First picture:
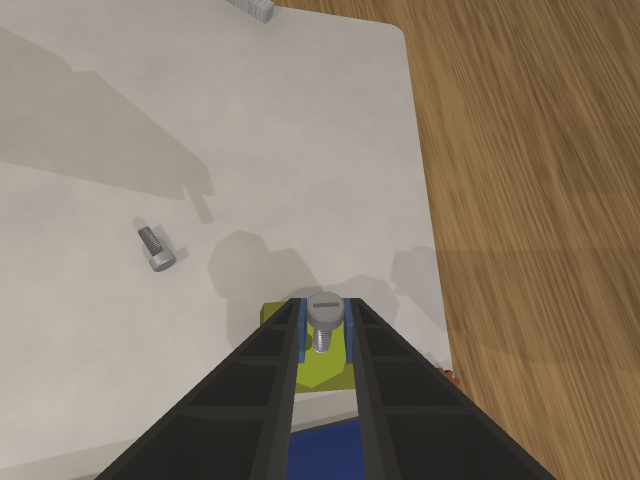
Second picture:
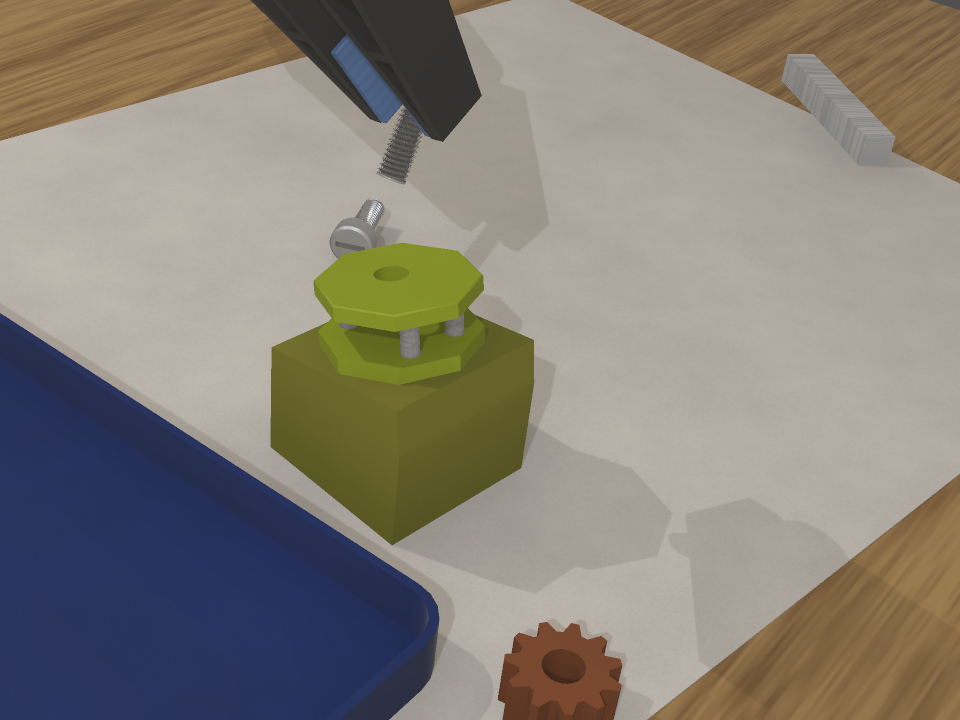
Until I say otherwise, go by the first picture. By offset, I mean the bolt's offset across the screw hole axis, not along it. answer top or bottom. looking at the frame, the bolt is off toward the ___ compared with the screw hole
bottom
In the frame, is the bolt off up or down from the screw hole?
down
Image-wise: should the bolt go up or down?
Up
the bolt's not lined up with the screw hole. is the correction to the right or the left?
to the left
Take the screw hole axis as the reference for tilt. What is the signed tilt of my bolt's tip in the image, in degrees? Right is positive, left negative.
-2°
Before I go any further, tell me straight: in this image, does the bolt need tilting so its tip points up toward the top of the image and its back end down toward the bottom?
Yes
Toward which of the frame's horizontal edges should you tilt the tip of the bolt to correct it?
Toward the top edge
